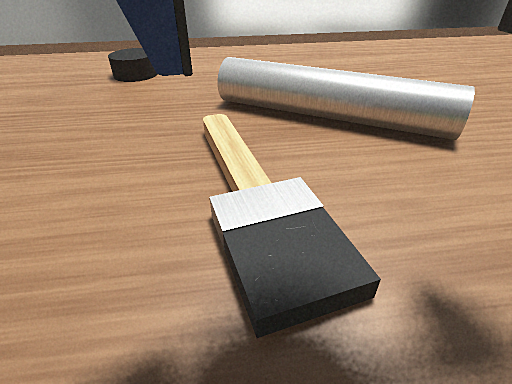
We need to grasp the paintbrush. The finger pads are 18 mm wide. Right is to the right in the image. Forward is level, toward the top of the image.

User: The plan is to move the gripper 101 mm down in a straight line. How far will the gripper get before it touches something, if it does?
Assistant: About 93 mm
